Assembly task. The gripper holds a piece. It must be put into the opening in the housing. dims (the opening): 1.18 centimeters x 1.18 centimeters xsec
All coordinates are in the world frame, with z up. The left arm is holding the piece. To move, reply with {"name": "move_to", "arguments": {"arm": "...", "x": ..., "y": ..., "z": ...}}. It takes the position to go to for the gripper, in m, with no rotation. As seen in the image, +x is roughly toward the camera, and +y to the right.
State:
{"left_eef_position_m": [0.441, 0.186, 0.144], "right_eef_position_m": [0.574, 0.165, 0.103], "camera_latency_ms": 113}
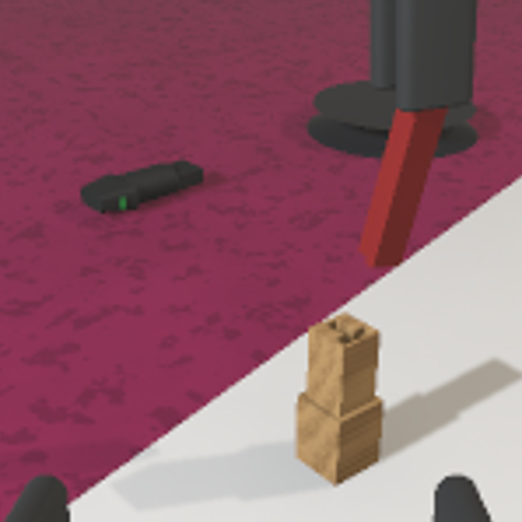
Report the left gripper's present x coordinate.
0.441 m
